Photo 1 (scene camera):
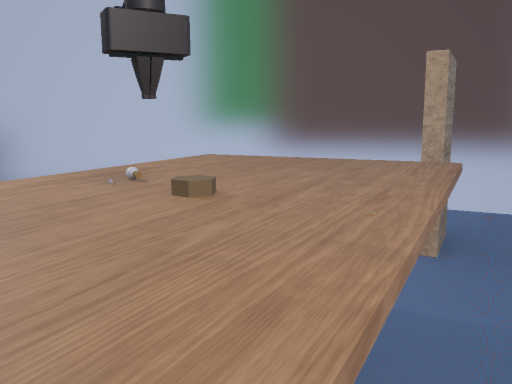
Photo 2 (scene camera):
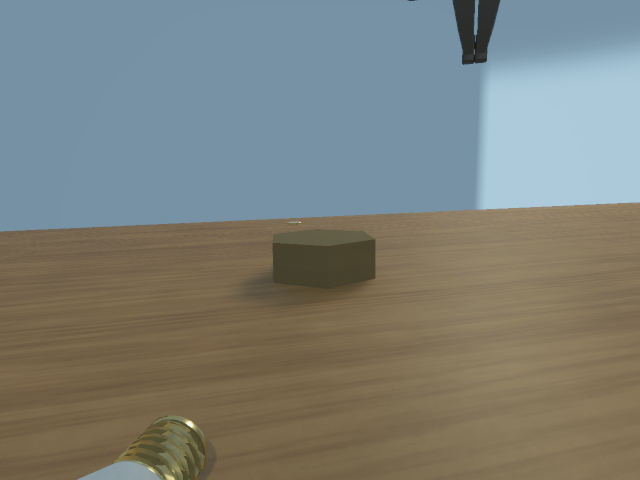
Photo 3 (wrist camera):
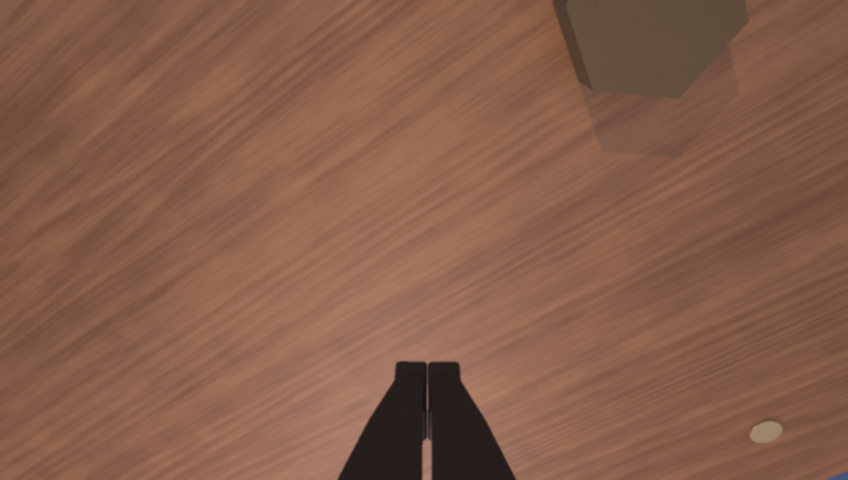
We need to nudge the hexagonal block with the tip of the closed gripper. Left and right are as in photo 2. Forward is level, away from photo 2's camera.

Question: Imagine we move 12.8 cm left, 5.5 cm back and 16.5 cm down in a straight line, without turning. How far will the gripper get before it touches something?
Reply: About 18.8 cm
